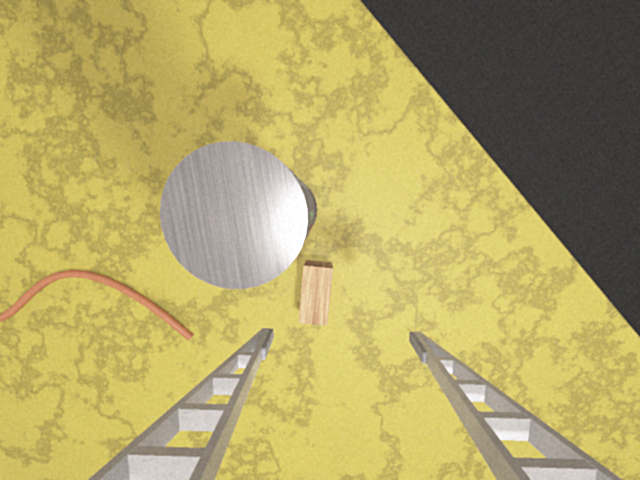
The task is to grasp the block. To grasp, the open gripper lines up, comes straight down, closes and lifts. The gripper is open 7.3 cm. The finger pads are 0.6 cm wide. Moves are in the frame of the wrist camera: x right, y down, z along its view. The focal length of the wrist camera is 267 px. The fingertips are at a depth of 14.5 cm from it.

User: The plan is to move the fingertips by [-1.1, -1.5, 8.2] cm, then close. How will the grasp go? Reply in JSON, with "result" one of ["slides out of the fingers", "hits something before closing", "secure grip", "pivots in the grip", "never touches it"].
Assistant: {"result": "secure grip"}

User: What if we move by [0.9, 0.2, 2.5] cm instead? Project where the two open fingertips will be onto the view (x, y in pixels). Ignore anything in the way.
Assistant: [294, 321] and [408, 324]

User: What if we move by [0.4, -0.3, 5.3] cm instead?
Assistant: [292, 304] and [390, 306]

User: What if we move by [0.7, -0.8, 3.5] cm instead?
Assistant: [293, 302] and [402, 305]

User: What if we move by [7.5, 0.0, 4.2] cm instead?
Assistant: [390, 312] and [496, 314]

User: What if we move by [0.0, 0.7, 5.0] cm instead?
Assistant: [285, 318] and [385, 320]

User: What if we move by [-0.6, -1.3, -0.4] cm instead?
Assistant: [261, 312] and [400, 315]

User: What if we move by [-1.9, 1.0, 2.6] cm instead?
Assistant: [250, 334] and [365, 337]

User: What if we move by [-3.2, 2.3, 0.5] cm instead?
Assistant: [218, 371] and [347, 374]
